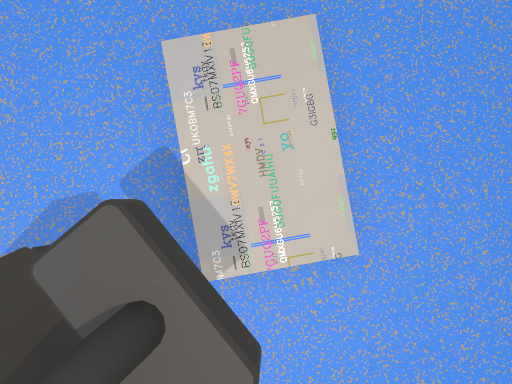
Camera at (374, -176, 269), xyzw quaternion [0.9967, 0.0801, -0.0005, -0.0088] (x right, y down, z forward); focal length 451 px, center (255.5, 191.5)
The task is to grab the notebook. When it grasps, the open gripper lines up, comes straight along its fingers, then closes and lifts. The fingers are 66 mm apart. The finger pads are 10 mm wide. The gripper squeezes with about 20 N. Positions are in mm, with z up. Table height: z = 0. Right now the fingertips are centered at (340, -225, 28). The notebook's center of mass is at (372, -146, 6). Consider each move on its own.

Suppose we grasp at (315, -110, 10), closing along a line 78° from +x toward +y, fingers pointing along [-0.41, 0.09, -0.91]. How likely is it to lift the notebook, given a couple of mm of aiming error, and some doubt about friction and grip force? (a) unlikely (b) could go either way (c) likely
a

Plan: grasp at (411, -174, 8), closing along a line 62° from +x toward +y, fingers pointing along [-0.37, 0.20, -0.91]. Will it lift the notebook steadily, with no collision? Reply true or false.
false
